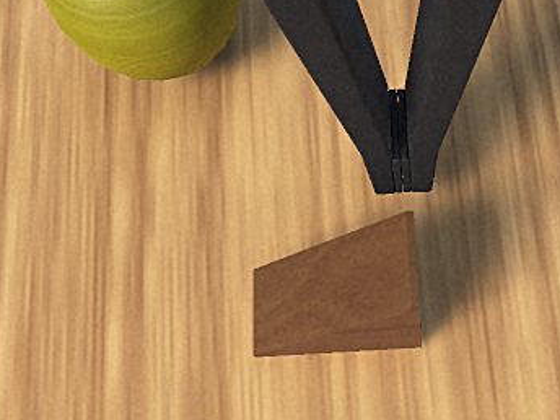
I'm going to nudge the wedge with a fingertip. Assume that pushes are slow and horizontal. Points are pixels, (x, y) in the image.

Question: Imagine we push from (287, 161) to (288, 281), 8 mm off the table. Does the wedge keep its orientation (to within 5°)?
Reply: No
